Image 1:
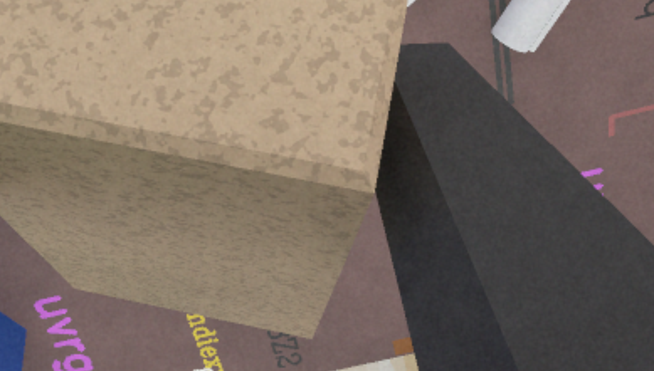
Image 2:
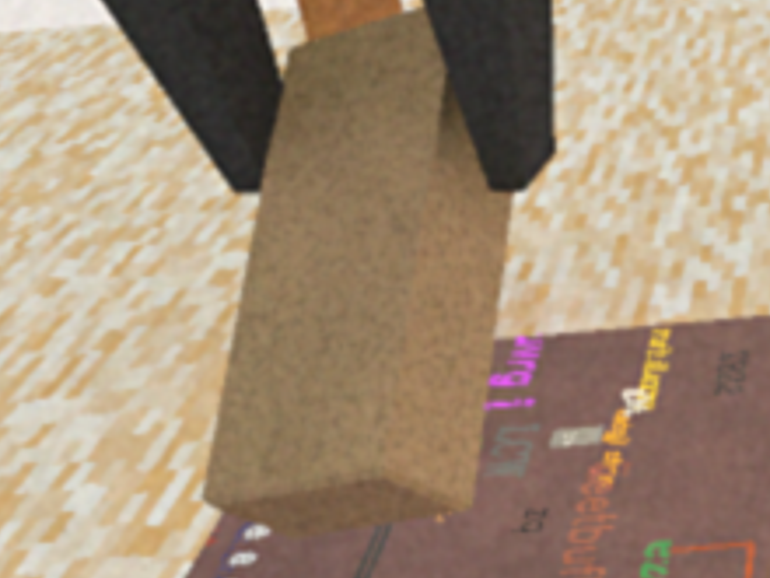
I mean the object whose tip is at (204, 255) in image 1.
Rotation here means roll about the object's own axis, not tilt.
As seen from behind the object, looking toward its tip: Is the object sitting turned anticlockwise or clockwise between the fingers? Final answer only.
clockwise

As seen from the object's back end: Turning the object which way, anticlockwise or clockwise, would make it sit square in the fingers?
anticlockwise

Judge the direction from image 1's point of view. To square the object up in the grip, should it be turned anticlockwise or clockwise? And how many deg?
15 deg anticlockwise

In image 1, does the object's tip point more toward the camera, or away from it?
away
